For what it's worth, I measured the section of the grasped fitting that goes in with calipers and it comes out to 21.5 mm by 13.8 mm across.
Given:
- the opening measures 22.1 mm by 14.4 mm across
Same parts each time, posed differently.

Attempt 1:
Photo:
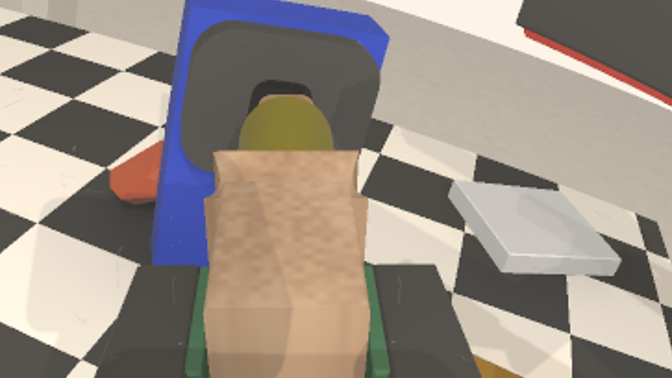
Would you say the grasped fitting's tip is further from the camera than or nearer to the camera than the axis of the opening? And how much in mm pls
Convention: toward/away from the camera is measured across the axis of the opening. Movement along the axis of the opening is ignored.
2 mm nearer
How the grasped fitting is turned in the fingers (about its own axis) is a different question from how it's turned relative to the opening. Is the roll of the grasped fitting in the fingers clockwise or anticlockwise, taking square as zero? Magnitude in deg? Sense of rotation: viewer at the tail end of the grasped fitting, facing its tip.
0°
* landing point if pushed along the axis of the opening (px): x=278, y=113

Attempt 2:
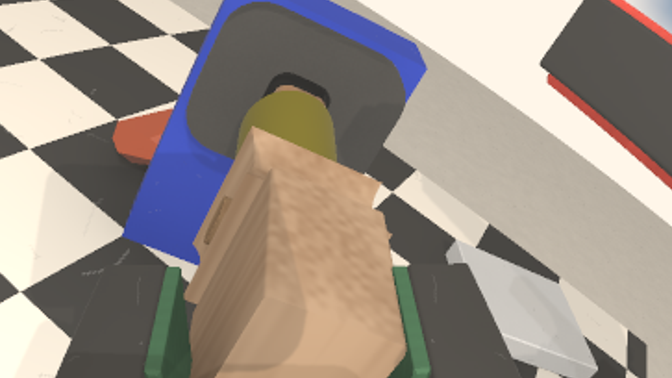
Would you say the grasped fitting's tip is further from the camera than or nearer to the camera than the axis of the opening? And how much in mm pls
0 mm
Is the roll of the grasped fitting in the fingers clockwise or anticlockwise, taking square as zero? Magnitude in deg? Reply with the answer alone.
26° clockwise
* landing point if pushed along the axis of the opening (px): x=286, y=117

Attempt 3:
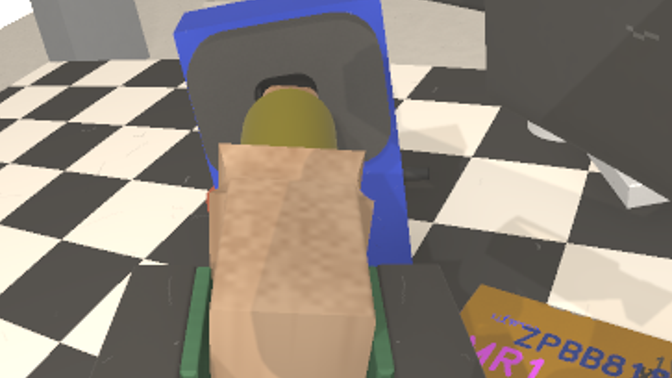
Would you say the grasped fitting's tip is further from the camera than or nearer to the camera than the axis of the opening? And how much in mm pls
2 mm nearer
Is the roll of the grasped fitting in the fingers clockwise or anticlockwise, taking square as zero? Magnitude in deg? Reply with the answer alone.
3° clockwise
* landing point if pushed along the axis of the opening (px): x=289, y=109
